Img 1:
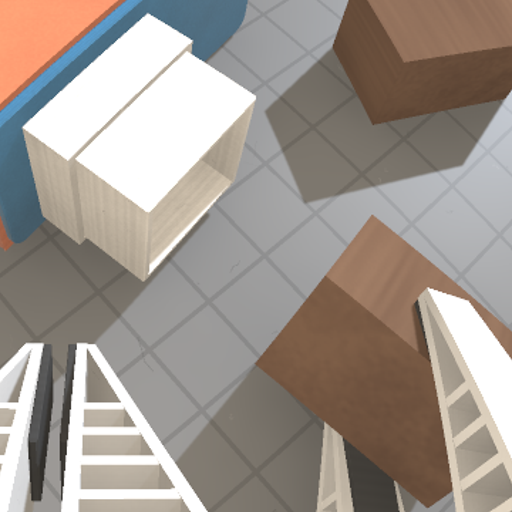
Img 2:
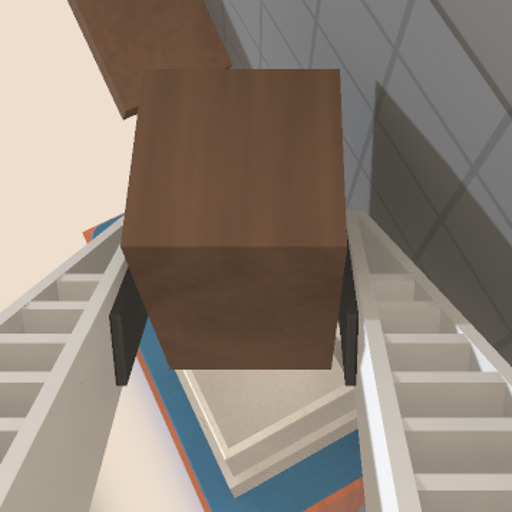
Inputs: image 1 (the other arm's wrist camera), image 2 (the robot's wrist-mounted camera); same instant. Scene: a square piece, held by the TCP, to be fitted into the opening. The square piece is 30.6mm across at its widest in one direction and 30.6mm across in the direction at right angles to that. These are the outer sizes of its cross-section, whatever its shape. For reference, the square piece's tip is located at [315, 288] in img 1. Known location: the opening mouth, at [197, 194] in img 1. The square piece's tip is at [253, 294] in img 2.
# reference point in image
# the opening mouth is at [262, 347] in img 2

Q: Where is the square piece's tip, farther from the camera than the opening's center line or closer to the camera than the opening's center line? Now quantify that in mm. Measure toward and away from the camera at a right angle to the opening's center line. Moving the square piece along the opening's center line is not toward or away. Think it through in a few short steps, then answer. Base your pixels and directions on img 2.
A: Img 2: tip at [253, 294], opening at [262, 347]
Img 1: tip at [315, 288], opening at [197, 194]
Let g be the gap along the axis, d the offset away from img 2's camera, and s the offset to the right in img 2
s ≈ 0.3 mm
In img 2 it looks 10.4 mm out along the axis: 0.33 g + 0.94 d = 10.4
In img 1 it looks 33.4 mm out along the axis: 0.97 g + 0.15 d + 0.17 s = 33.4
Solving: g = 34.5 mm, d = -1.1 mm
Answer: Closer, 1.1 mm
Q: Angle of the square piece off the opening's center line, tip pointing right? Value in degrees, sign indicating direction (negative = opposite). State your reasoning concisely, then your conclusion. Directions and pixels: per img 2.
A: Tip at [253, 294]
50 mm back along its center line: [238, 158]
If it were straight, that would be at [226, 161]
The difference has a component of 13.0 px right
At about 6.83 px/mm, that's 13.0 / 6.83 = 1.9 mm
Its tail end leans asin(1.9 / 50) = 2° that way, so its tip points left
Answer: -2
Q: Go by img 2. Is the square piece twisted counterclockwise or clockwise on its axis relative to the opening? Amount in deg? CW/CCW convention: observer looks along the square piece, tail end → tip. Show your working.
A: Across its tip, its midline runs from [176, 294] to [329, 294]
Matched to the opening, that would run from [183, 329] to [319, 262]
So it's rolled about 28° clockwise
Answer: Clockwise, 28°
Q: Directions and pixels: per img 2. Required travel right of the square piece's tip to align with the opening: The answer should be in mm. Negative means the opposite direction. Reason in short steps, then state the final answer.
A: Tip at [253, 294], opening at [262, 347]
Gap along the axis ≈ 34.4 mm
Pushed straight in, it lands at [264, 351]
Its miss has a component of 1.3 px right
Scale that way ≈ 4.22 px/mm
Offset = 1.3 / 4.22 = 0.3 mm
Answer: -0.3
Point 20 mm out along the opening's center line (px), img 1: [267, 245]
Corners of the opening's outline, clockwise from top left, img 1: [251, 106], [232, 181], [148, 274], [153, 210]
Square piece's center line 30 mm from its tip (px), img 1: [417, 372]
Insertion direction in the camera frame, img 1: [-0.76, -0.61, 0.24]
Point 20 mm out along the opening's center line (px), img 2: [255, 316]
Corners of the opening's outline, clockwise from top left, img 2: [167, 319], [292, 257], [361, 375], [228, 448]
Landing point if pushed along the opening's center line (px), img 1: [194, 197]
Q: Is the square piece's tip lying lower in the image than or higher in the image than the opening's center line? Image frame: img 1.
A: Lower
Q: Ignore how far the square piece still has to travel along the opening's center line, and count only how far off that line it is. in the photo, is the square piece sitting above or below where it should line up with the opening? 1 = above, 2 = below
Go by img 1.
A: 2
